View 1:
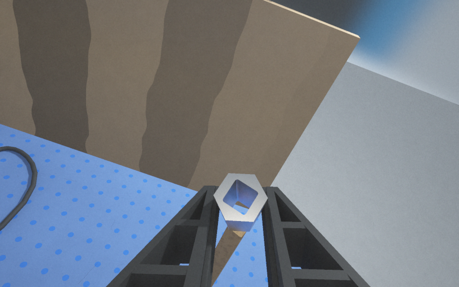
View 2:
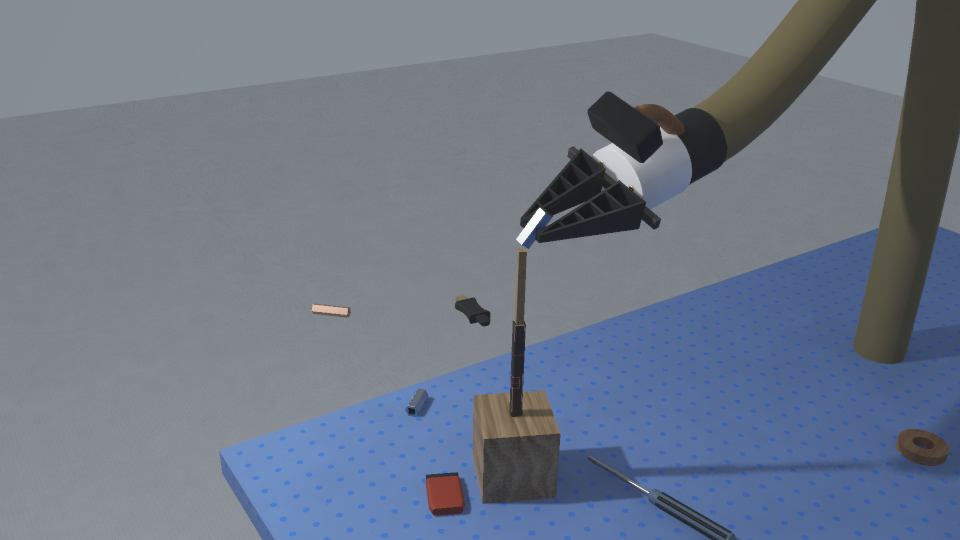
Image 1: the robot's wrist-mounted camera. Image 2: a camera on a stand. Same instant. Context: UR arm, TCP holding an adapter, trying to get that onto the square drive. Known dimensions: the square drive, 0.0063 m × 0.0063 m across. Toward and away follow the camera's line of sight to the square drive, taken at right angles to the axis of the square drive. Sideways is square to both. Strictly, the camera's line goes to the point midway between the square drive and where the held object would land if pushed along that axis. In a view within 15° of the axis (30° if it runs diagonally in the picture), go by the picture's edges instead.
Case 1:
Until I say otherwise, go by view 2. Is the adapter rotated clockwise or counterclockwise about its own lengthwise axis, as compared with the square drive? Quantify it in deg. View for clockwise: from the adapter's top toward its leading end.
5° counterclockwise
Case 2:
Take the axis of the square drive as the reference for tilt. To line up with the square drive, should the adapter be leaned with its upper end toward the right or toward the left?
Its upper end should be leaned toward the left.
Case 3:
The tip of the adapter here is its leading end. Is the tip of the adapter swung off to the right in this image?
No.
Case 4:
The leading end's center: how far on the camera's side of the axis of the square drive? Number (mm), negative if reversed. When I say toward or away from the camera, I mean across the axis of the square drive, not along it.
1.7
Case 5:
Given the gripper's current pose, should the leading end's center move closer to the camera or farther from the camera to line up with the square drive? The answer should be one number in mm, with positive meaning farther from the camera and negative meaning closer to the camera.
1.7
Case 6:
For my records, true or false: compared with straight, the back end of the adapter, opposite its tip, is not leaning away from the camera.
False
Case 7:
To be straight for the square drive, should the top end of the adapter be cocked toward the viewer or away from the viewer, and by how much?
Toward the viewer, 9°
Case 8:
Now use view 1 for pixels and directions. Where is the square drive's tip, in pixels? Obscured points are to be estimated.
(238, 226)
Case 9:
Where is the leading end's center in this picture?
(240, 213)
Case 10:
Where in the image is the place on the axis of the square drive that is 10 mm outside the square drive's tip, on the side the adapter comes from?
(248, 210)
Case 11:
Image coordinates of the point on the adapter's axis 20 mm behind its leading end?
(240, 203)
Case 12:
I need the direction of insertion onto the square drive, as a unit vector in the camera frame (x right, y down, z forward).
[-0.30, 0.74, 0.60]
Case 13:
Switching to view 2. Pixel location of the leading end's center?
(522, 243)
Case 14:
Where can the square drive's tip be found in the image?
(522, 250)
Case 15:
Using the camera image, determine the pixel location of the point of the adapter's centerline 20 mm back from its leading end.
(538, 222)
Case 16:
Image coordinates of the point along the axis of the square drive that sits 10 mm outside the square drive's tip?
(522, 238)
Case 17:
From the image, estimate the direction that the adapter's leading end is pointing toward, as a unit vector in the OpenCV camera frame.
[-0.57, 0.78, 0.27]
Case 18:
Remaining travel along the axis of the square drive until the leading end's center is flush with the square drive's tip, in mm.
6.1 mm
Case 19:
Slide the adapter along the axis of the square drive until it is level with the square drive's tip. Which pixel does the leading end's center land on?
(522, 251)
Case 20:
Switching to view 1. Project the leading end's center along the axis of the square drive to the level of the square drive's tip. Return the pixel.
(234, 223)
